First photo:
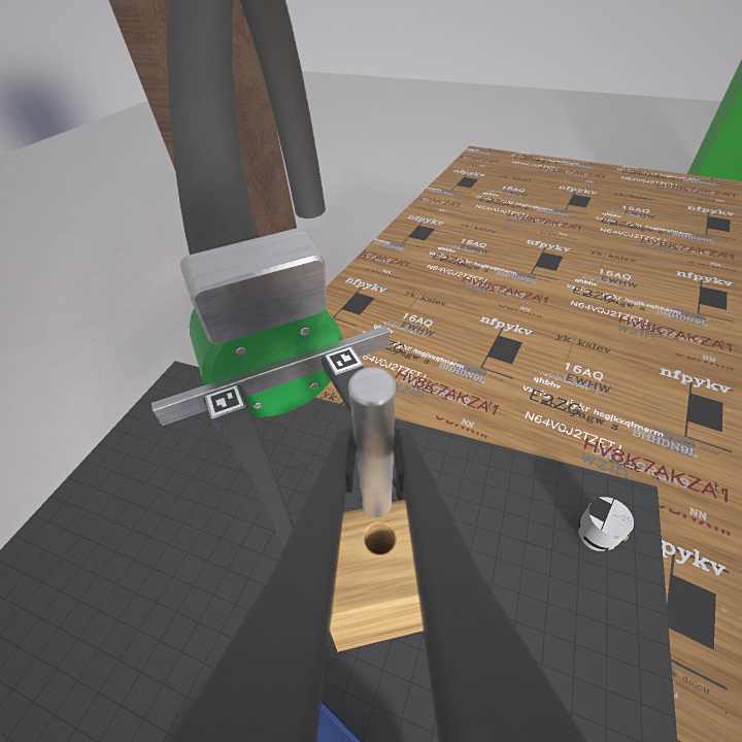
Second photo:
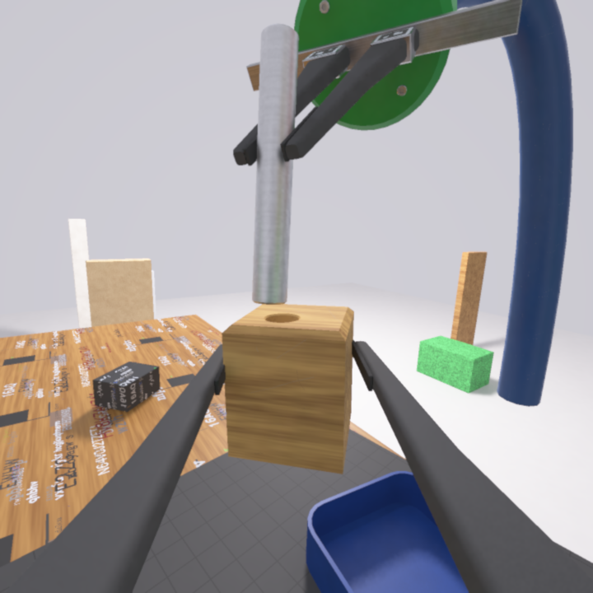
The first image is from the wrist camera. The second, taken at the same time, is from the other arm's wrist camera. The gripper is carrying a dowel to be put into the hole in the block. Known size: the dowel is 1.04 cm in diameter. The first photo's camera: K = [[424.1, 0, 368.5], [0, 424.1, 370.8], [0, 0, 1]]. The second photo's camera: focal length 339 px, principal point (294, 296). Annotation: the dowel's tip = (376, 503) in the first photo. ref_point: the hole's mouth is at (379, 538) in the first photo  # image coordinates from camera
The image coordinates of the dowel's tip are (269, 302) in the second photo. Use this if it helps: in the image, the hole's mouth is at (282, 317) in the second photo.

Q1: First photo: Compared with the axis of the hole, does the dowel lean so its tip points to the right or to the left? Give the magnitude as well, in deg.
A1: Right, 1°

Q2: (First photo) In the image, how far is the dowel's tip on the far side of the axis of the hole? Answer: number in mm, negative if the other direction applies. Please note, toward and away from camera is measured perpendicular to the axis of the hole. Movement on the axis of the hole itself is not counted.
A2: 9.5

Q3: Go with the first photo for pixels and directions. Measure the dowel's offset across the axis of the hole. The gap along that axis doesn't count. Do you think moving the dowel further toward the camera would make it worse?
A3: No

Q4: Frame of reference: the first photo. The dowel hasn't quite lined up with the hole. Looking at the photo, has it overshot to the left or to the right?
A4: It has overshot to the left.

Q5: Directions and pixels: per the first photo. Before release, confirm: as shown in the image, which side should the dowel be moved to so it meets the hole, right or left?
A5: Right

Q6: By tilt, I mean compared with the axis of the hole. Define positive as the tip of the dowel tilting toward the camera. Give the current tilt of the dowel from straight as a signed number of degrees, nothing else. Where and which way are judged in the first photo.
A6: -6
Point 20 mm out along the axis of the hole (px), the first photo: (379, 513)
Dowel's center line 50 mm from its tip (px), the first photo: (374, 436)
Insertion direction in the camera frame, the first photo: [0.02, 0.68, 0.73]
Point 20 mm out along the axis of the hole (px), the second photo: (281, 256)
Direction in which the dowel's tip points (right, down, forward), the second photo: [-0.05, 0.99, 0.10]
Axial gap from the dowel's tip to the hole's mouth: 7.0 mm
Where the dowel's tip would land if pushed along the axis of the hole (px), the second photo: (270, 325)
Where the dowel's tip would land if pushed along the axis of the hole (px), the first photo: (377, 512)

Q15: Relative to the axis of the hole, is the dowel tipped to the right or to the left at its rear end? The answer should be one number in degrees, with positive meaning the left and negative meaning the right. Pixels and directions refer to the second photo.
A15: -3
